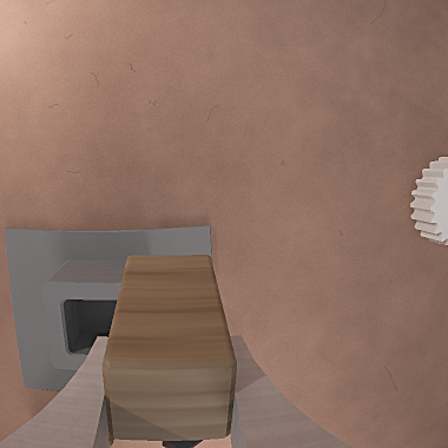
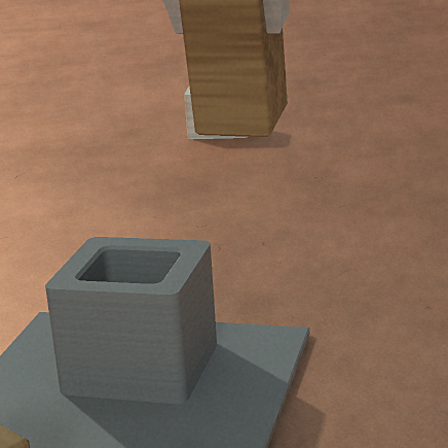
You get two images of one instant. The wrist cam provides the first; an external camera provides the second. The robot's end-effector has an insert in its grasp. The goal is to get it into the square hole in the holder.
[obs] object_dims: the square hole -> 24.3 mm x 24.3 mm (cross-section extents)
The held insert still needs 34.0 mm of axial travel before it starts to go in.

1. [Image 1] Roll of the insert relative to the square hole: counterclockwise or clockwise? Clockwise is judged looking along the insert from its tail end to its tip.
Clockwise
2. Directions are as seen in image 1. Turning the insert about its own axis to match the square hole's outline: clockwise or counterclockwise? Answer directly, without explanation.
Counterclockwise
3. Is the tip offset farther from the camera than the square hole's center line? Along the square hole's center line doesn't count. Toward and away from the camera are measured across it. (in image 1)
No
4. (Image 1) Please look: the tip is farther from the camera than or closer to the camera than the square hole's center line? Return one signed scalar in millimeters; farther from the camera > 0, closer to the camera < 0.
-35.7
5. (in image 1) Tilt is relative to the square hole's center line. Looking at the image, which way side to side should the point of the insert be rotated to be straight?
Right
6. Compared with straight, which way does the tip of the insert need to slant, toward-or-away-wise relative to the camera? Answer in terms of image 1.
Away from the camera
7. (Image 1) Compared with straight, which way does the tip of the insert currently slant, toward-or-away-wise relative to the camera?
Toward the camera
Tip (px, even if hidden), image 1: (169, 288)
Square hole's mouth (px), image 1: (97, 329)
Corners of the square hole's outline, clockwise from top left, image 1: (62, 299), (128, 301), (133, 356), (68, 354)
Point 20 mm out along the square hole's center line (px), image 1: (86, 352)
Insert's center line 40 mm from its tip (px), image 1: (169, 382)
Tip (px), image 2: (242, 120)
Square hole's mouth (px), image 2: (130, 263)
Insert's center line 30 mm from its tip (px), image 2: (232, 18)
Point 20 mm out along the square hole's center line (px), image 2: (123, 197)
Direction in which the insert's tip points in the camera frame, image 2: [0.13, 0.81, 0.57]
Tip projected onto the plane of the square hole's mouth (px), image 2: (247, 230)
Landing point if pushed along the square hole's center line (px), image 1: (170, 258)
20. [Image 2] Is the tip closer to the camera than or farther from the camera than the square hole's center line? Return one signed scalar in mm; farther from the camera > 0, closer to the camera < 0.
+19.0
